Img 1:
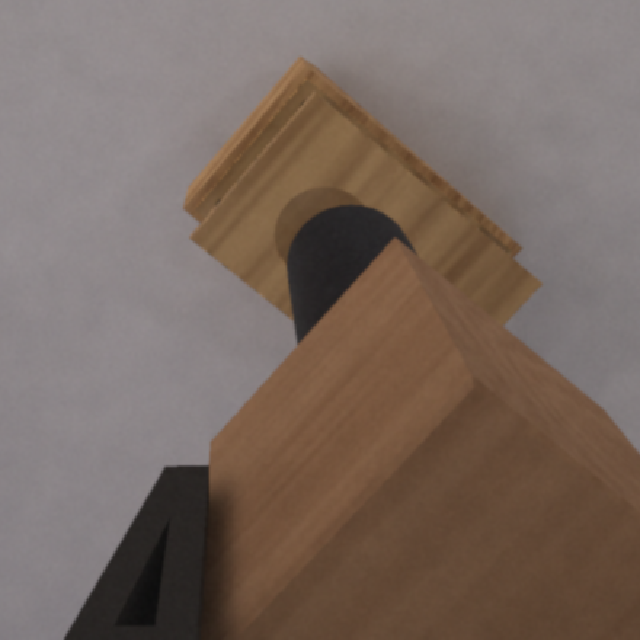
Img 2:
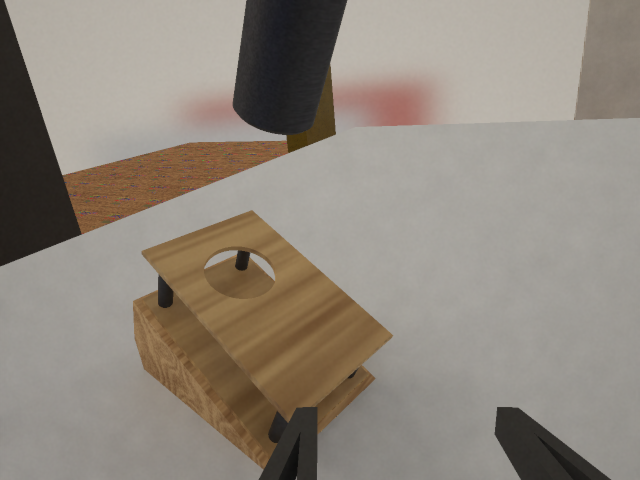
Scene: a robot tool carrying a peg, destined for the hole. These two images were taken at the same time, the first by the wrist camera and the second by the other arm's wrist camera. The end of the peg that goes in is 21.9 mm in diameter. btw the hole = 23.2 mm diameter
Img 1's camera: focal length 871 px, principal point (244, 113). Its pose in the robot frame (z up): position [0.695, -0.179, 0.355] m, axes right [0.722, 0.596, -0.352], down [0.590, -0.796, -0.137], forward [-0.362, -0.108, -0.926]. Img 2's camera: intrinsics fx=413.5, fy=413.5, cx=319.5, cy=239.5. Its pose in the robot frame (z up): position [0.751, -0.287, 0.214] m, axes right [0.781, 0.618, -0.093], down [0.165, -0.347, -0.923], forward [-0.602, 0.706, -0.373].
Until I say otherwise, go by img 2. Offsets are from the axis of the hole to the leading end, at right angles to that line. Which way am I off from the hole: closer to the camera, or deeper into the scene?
Deeper into the scene.

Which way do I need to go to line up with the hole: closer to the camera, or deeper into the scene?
Closer to the camera.

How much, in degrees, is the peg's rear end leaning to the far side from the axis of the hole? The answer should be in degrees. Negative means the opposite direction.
0

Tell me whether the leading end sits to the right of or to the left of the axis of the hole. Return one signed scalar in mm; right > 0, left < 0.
0.4

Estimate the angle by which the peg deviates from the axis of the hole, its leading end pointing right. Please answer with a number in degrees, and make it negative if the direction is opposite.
0
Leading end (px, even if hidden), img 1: (349, 263)
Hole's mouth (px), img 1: (324, 235)
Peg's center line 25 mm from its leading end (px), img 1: (369, 322)
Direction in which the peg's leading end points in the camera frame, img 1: [0.00, -0.17, 0.99]
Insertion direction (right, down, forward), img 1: [0.00, -0.17, 0.99]
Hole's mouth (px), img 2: (240, 271)
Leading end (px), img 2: (273, 116)
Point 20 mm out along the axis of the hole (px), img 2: (250, 224)
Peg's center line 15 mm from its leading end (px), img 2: (284, 60)
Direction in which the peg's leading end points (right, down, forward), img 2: [-0.26, 0.73, 0.63]
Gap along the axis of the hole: 49.3 mm
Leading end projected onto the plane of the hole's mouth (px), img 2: (246, 249)
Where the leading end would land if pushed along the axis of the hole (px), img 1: (323, 190)
